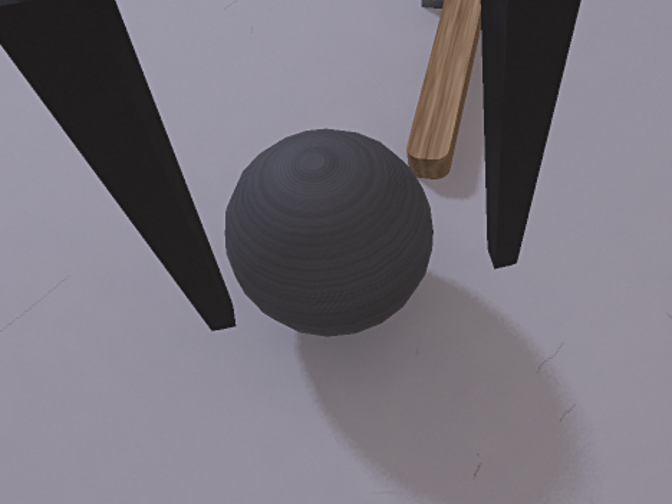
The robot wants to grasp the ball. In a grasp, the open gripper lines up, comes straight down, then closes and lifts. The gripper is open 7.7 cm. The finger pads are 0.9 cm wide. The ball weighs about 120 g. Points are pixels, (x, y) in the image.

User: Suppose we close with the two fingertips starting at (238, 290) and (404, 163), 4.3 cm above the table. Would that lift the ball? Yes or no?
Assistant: Yes
